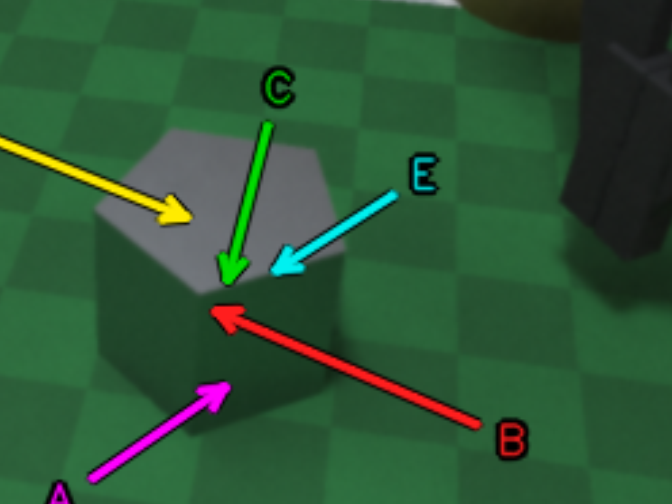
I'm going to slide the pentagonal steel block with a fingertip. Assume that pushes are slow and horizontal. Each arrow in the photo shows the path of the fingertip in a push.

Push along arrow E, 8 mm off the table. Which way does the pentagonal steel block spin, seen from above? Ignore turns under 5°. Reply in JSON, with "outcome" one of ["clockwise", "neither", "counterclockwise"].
{"outcome": "neither"}
